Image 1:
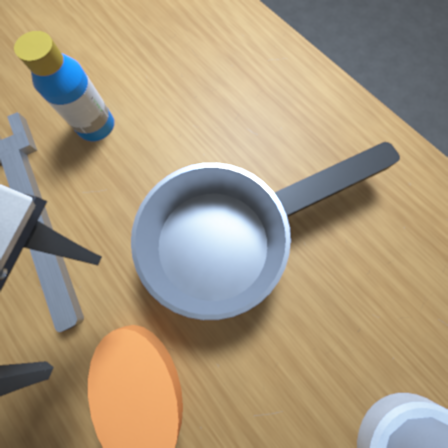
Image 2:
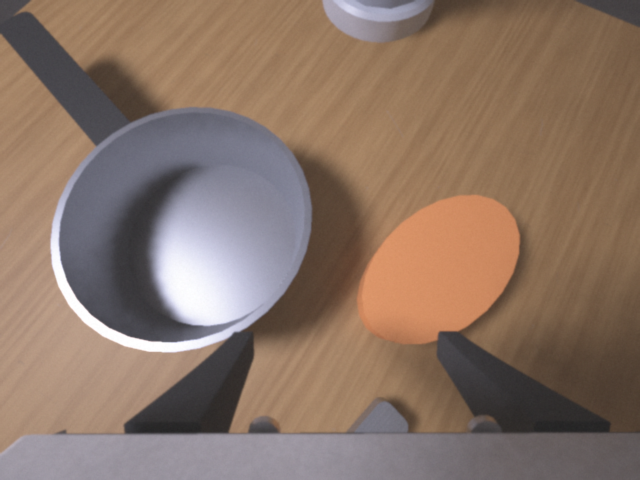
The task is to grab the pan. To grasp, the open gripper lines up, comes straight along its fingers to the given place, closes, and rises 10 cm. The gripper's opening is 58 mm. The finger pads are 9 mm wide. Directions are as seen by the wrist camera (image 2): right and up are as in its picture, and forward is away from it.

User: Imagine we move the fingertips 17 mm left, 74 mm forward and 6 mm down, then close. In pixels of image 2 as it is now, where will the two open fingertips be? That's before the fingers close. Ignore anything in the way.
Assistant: [252, 310] and [356, 310]

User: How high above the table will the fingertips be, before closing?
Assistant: 13 mm

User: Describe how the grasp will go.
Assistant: A finger hits the pan on the way in.

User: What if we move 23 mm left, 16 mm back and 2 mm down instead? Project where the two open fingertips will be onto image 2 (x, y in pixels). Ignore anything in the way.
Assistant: [154, 372] and [374, 371]

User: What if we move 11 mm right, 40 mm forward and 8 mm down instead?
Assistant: [298, 331] and [428, 331]

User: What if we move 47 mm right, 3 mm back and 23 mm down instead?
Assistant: [405, 424] and [595, 424]

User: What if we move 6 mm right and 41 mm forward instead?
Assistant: [287, 312] and [416, 312]

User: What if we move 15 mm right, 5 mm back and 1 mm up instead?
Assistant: [301, 344] and [493, 344]

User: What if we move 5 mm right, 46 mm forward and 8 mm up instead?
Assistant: [286, 292] and [410, 292]

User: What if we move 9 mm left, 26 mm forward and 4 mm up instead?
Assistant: [245, 311] and [390, 310]

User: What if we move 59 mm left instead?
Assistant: [68, 344] and [252, 343]
